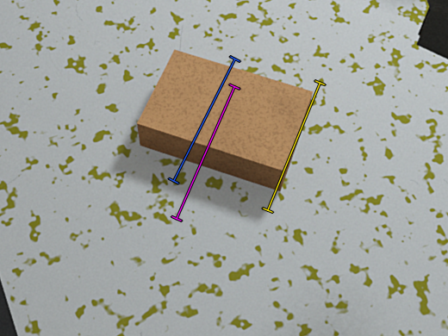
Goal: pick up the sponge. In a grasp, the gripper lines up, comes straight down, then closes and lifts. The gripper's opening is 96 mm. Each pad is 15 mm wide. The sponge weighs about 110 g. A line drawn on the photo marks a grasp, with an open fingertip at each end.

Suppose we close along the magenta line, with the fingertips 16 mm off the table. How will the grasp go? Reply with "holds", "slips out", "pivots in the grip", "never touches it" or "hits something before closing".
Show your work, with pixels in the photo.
Open fingertips: (176, 218) and (234, 86)
Way in: a finger hits the sponge at (225, 67).
Answer: hits something before closing
